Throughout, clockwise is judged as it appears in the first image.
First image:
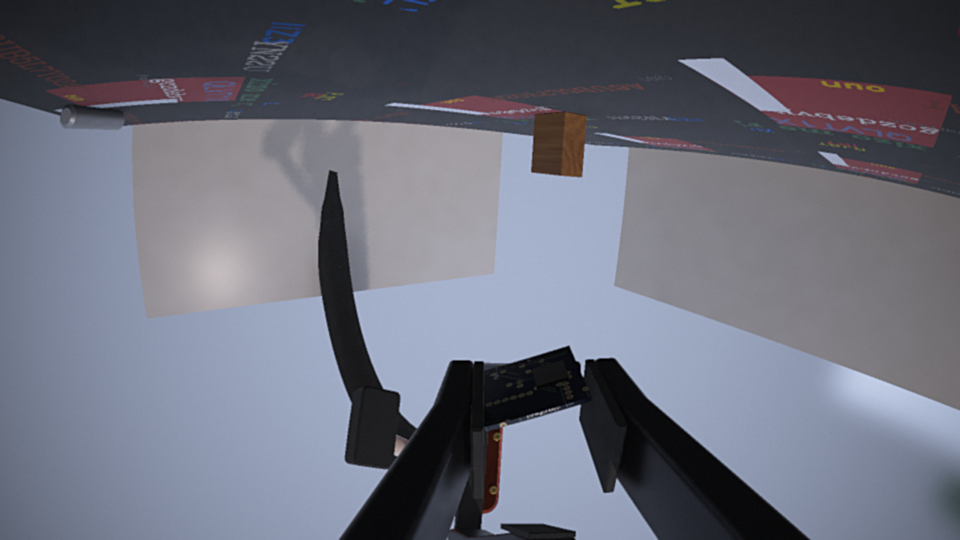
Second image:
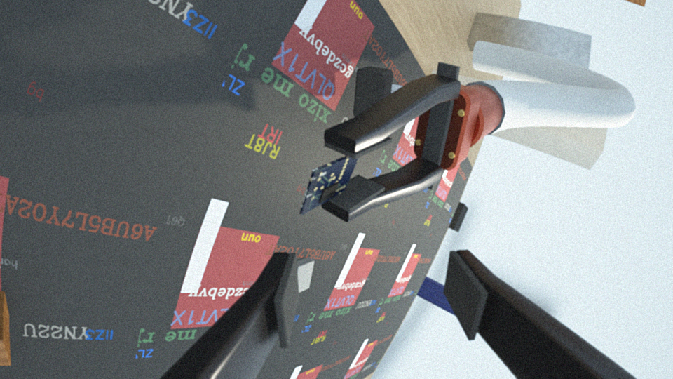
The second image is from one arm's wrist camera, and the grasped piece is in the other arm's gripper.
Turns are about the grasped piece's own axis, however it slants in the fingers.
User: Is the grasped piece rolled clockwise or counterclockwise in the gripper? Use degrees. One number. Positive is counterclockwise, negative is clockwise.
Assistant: 17.7
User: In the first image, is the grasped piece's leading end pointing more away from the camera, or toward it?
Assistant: Away
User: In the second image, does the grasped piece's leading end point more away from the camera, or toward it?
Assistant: Toward
